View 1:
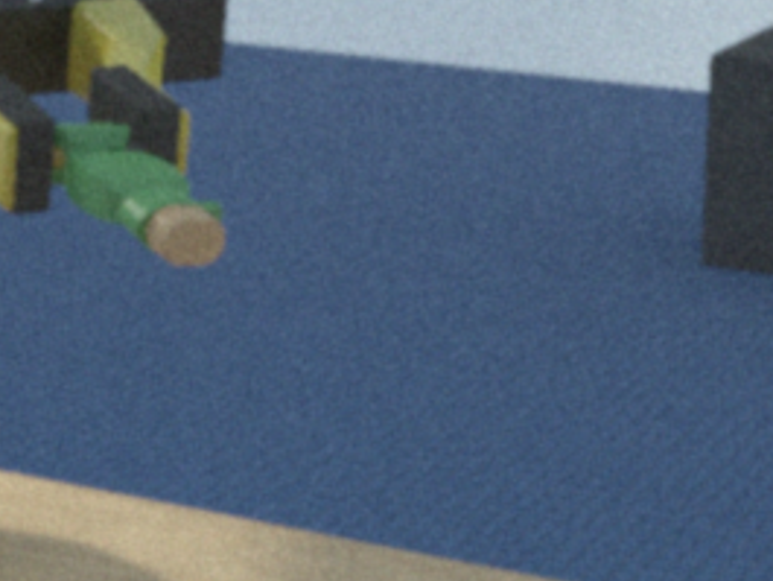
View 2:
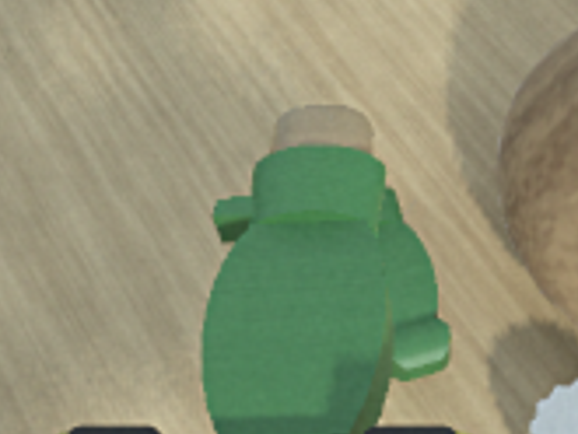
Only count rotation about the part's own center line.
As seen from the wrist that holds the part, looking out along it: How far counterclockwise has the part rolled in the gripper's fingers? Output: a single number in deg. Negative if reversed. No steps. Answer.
6

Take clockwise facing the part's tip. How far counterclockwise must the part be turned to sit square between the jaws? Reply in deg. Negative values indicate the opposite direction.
6

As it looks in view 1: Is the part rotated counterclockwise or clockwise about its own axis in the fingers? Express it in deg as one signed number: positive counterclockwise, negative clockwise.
-6
